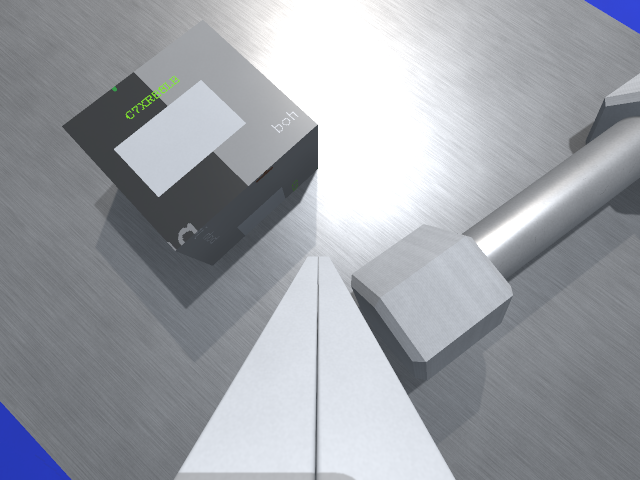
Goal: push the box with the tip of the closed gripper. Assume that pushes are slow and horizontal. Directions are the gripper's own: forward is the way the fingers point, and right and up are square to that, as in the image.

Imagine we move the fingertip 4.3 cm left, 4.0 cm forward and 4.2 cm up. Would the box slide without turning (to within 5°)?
No.

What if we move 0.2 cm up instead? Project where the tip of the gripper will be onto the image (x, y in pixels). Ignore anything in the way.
(318, 264)
